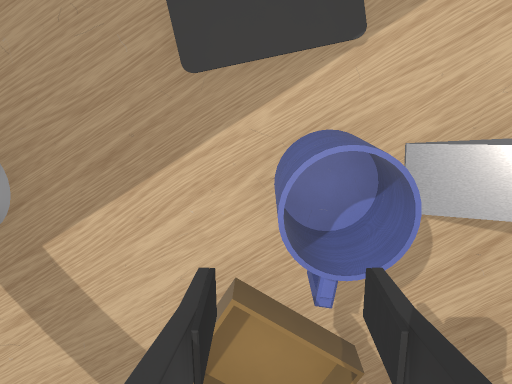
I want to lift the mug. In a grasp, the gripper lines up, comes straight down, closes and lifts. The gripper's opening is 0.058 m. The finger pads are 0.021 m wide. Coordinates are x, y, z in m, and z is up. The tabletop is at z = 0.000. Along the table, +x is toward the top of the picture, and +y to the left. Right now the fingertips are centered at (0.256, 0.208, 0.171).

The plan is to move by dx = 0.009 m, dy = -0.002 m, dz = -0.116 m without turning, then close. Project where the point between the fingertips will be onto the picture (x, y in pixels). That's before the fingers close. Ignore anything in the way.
(282, 193)

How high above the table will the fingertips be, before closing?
0.055 m

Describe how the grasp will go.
It's held firmly, and lifts cleanly.

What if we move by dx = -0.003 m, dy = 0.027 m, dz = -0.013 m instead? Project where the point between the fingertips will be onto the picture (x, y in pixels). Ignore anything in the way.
(224, 283)

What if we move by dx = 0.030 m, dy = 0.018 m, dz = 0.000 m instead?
(243, 219)

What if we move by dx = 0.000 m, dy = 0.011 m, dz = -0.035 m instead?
(263, 256)

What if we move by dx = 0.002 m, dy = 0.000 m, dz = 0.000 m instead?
(290, 286)

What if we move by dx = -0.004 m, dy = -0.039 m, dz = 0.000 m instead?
(388, 301)

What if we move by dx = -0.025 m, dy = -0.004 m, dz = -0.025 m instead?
(295, 313)

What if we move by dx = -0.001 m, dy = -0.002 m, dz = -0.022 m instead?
(290, 269)
